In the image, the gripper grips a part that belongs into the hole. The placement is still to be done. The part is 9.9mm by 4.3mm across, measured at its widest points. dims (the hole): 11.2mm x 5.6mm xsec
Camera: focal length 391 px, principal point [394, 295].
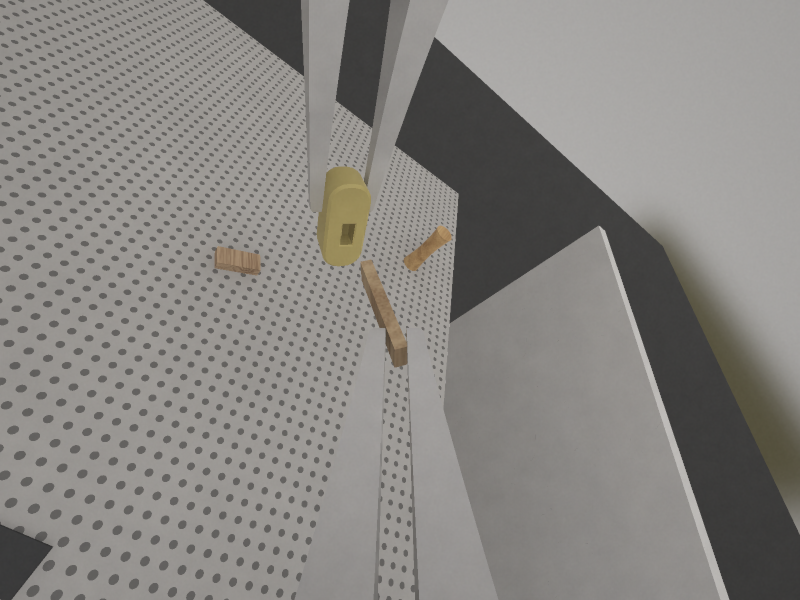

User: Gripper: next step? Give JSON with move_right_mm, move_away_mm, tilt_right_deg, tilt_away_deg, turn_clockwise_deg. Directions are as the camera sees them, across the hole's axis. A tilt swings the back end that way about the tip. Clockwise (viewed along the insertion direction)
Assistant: {"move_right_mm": -1.9, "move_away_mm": 4.9, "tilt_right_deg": 0, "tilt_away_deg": 0, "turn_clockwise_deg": 12}
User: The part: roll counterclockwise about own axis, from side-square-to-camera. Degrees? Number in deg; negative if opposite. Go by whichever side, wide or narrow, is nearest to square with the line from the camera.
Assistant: -13
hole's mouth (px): [347, 235]
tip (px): [366, 270]
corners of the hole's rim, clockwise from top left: [343, 224], [355, 224], [352, 245], [340, 245]
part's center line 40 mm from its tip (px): [399, 352]
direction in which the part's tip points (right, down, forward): [-0.31, -0.69, 0.65]
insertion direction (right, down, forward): [-0.31, -0.69, 0.65]
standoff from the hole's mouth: 29.8 mm
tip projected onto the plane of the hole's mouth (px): [348, 225]
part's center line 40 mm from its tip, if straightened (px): [399, 352]
